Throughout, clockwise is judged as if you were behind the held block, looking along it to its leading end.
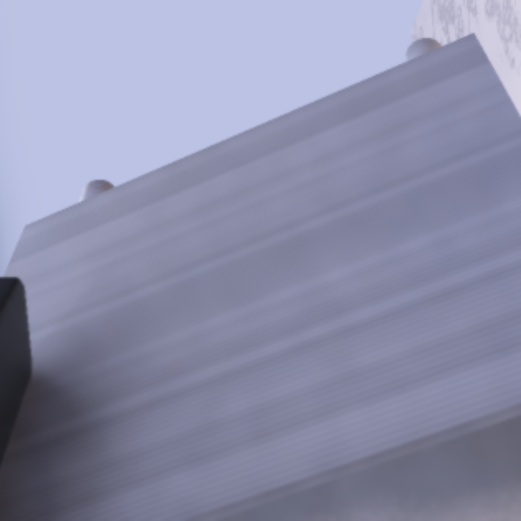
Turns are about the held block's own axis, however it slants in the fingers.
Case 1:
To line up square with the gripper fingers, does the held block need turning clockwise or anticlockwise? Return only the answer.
Clockwise
